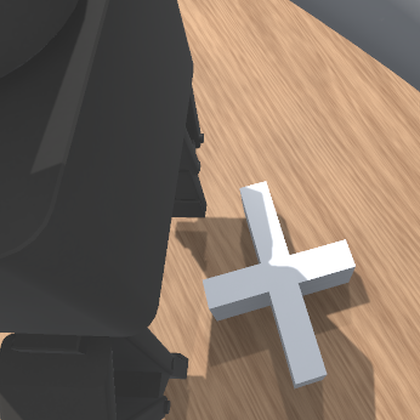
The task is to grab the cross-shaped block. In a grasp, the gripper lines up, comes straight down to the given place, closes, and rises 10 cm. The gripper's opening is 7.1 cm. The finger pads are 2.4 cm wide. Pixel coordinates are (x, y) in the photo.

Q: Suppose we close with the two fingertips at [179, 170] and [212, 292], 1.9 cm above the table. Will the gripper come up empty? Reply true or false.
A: true
